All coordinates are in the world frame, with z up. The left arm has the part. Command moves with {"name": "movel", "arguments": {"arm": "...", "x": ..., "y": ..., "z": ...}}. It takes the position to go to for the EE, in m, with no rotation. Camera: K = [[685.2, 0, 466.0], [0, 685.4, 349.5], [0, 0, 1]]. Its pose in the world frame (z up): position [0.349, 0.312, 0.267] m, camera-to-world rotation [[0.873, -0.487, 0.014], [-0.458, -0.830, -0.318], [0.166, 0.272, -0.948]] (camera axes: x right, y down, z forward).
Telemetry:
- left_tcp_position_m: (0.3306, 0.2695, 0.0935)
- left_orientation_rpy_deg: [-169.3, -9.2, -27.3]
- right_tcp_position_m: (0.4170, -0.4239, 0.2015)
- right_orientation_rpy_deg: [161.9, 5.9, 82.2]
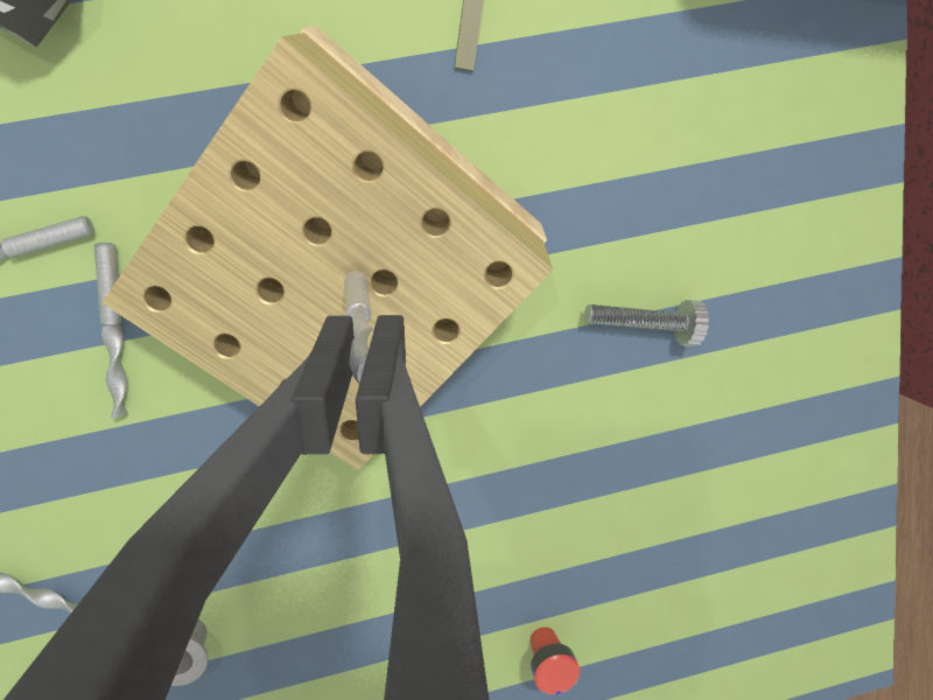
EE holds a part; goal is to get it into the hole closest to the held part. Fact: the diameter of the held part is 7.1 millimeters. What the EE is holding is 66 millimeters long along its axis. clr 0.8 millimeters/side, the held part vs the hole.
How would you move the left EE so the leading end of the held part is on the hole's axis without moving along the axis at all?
{"name": "movel", "arguments": {"arm": "left", "x": 0.3379, "y": 0.2643, "z": 0.0947}}

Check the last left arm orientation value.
[-169.3, -9.2, -27.3]
